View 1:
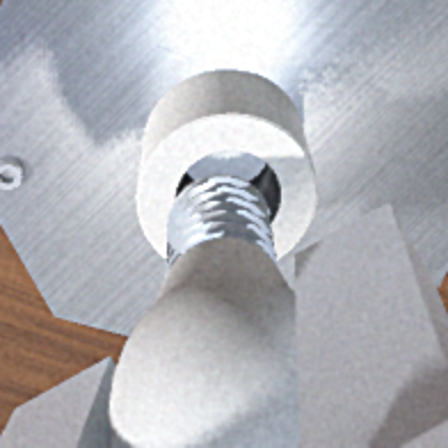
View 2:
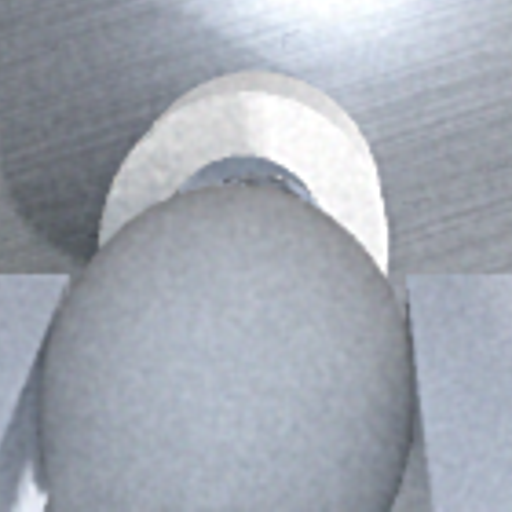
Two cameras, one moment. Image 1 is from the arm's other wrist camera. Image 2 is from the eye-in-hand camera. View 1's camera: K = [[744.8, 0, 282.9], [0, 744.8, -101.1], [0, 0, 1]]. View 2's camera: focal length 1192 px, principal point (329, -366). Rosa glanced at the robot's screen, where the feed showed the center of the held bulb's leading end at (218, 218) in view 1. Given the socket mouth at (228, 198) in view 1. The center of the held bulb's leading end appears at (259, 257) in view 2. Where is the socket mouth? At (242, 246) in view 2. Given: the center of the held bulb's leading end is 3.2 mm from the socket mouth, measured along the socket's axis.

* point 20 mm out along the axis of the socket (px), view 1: (235, 303)
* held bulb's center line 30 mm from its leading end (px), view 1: (229, 410)
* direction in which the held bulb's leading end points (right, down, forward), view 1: [-0.12, -0.20, 0.97]
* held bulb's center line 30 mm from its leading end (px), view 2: (227, 396)
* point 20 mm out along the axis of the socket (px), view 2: (222, 322)
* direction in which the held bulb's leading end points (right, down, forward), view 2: [0.01, 0.23, 0.97]
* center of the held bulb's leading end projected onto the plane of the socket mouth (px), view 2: (261, 247)
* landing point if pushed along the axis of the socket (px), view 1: (218, 203)

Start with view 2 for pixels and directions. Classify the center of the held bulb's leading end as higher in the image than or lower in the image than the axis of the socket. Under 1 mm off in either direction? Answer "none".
none

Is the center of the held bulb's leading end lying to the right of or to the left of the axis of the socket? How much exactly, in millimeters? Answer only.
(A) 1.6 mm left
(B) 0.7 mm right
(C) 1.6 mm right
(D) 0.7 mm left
C
